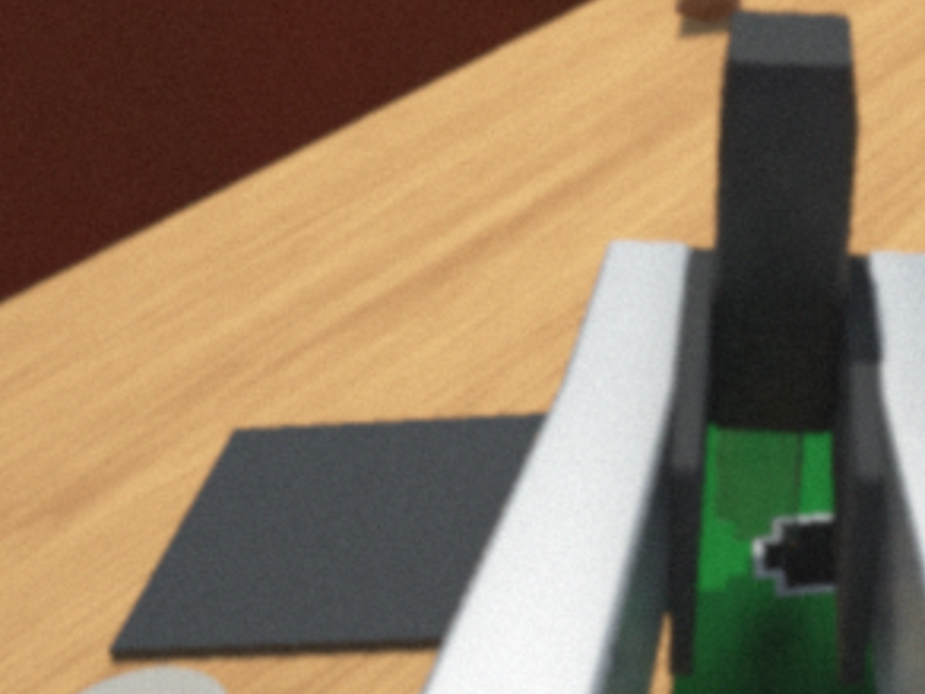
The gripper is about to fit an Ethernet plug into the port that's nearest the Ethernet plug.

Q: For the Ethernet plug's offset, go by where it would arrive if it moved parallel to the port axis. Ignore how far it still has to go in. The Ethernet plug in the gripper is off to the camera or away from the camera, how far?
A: To the camera, 2.1 mm.
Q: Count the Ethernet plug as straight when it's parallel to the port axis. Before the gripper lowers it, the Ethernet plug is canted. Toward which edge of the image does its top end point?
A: Right
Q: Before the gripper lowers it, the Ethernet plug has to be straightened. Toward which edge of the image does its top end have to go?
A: Left
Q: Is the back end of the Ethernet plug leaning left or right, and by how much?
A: Right, 7.4°
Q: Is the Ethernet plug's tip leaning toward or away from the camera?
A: It's leaning away from the camera.
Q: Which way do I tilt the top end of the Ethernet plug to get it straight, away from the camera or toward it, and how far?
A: Away from the camera, 3.4 degrees
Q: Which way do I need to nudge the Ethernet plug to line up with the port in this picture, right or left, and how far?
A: Right, 4.6 mm
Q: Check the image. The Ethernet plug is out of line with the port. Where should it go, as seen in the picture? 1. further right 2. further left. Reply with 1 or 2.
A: 1
